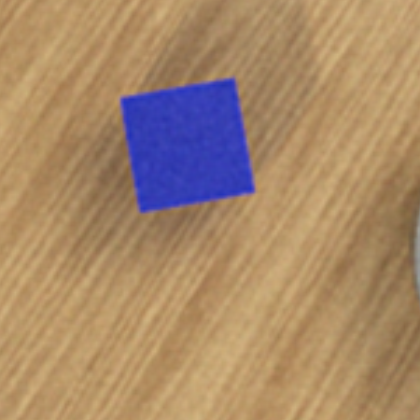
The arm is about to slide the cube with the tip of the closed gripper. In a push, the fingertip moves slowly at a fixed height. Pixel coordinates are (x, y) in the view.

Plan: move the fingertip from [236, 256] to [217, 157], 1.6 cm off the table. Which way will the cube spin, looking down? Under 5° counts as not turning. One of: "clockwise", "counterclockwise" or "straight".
counterclockwise
